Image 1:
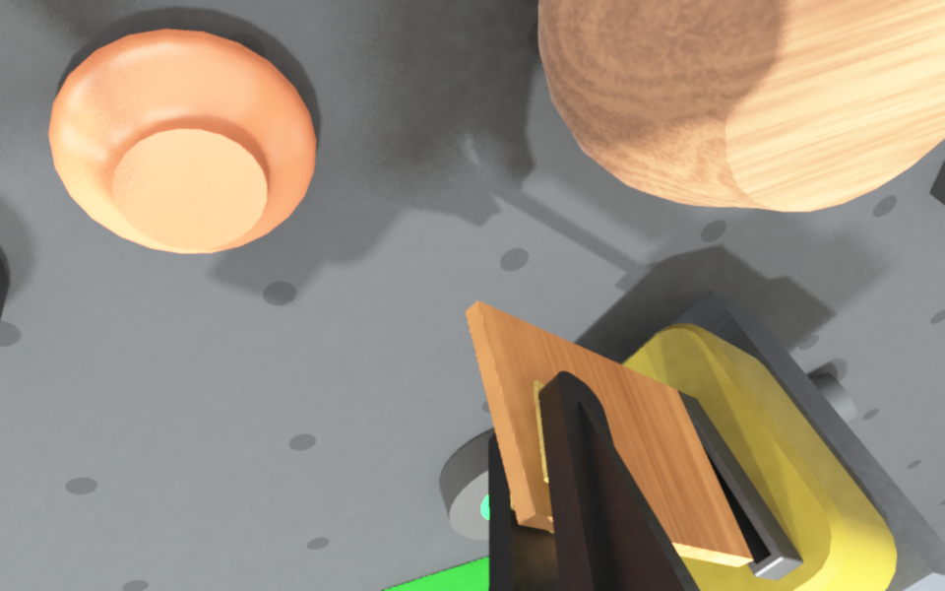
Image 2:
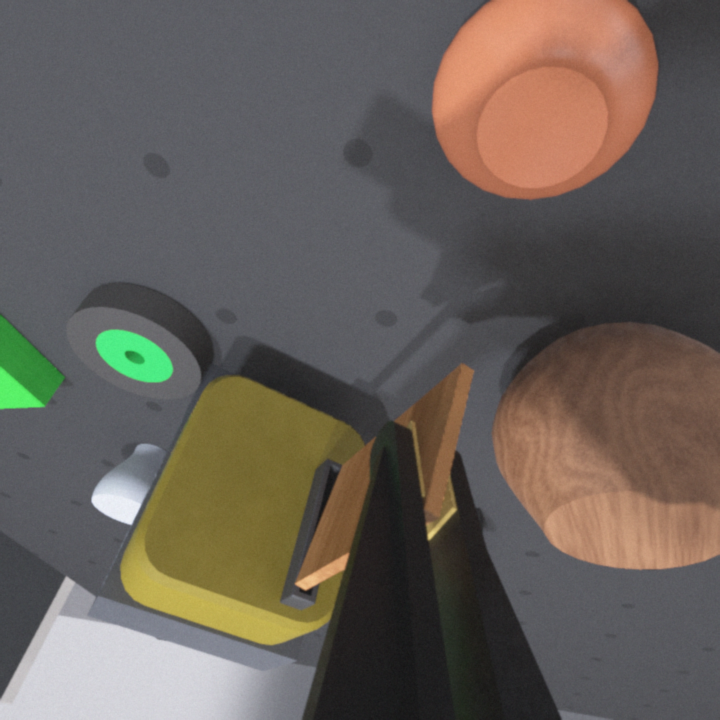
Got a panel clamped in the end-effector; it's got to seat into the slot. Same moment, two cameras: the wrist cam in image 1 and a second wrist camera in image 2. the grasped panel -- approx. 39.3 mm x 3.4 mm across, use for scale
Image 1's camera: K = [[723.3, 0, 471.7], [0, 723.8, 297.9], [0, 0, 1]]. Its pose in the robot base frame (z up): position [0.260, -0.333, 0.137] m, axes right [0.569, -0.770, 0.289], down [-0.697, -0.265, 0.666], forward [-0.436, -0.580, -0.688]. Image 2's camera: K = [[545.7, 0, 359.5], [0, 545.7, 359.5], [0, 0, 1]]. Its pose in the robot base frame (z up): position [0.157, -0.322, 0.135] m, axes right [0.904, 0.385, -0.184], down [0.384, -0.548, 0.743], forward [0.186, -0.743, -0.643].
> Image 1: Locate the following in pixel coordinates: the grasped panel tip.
[705, 471]
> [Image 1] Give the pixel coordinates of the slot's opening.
[711, 474]
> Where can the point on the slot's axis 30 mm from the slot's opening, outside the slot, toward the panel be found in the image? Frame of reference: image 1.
[628, 446]
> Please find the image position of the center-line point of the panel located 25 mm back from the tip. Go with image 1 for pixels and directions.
[637, 448]
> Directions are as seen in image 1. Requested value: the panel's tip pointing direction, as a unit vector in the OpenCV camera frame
[0.72, 0.32, 0.61]
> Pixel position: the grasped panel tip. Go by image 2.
[325, 522]
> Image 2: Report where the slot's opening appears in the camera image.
[321, 525]
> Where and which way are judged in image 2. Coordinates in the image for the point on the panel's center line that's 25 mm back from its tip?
[365, 493]
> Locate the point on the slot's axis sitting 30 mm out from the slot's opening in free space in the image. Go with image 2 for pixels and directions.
[370, 490]
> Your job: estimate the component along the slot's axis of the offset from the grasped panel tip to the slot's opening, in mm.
2
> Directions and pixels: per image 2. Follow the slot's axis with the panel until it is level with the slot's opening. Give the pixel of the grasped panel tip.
[322, 524]
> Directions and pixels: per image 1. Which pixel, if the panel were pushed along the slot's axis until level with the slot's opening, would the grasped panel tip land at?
[711, 473]
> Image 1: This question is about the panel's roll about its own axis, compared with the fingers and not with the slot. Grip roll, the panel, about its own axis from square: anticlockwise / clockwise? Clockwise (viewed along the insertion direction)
Clockwise
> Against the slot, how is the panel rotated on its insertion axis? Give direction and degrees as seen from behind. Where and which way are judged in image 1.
Clockwise 8°
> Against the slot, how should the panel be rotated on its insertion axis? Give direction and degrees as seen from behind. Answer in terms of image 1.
Anticlockwise 8°
